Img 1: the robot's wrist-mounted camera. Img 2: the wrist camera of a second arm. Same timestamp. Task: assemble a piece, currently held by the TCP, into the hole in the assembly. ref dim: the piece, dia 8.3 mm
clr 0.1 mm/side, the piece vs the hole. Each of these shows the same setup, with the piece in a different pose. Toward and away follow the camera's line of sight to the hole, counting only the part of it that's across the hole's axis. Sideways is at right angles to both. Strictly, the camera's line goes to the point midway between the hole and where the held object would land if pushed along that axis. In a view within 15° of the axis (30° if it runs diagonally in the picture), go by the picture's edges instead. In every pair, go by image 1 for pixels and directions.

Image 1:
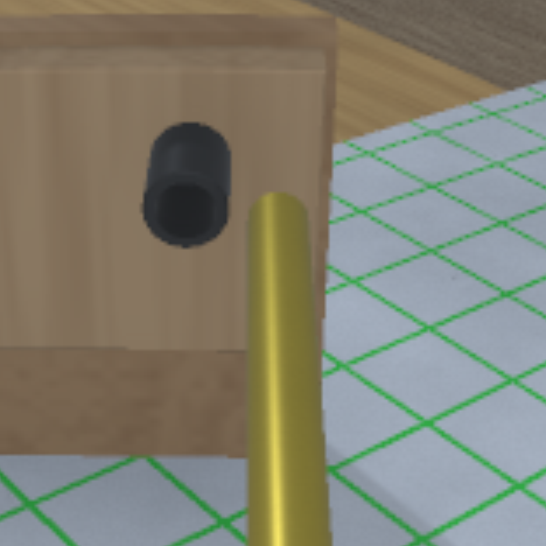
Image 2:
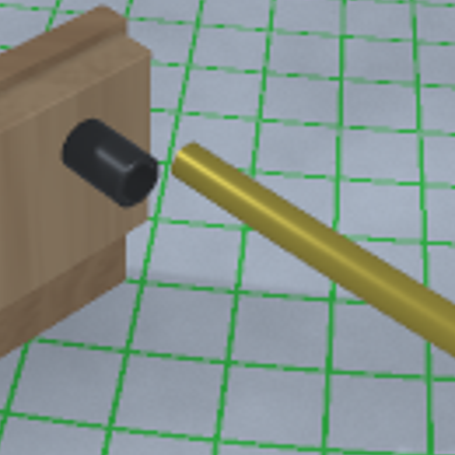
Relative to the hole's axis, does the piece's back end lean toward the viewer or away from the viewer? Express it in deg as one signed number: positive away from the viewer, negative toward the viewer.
0

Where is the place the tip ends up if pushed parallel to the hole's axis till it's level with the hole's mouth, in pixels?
(278, 218)

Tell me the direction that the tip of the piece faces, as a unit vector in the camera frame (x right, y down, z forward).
[0.00, -0.60, 0.80]

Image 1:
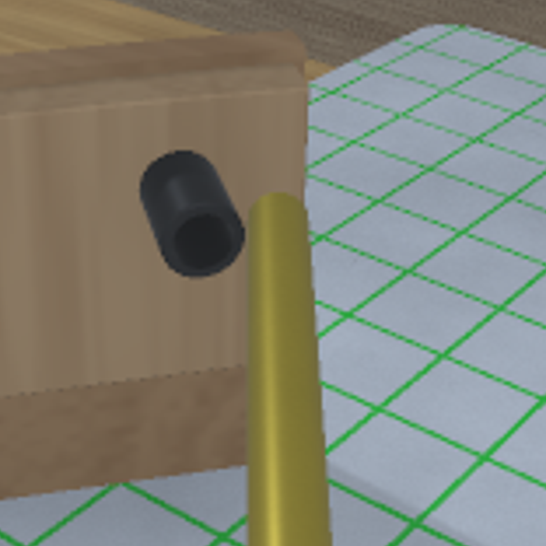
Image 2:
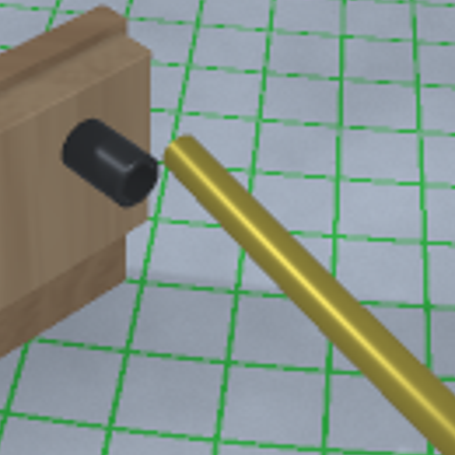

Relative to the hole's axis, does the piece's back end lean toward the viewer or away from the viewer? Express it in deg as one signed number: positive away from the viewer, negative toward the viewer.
-7

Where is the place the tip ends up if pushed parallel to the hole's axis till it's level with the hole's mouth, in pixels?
(276, 215)

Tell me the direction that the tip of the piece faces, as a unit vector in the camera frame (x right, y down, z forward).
[0.00, -0.60, 0.80]

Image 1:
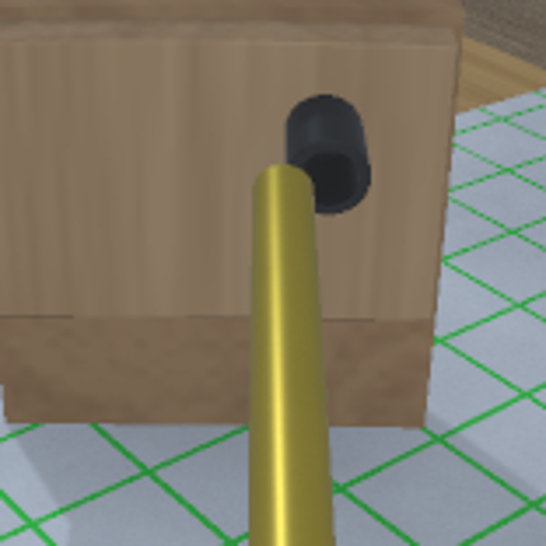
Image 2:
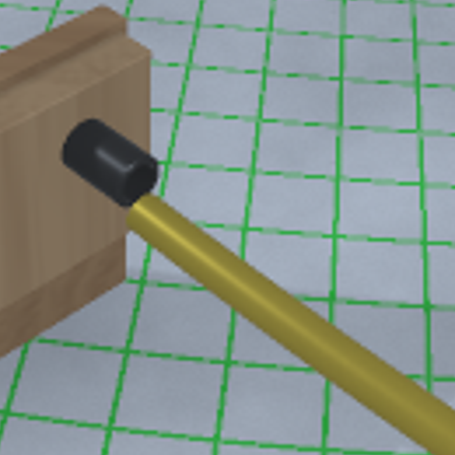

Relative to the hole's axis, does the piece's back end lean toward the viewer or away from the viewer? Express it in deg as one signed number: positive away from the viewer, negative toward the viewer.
3

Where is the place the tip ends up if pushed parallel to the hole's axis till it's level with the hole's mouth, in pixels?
(281, 166)

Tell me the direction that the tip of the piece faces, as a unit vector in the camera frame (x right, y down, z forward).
[0.00, -0.64, 0.77]
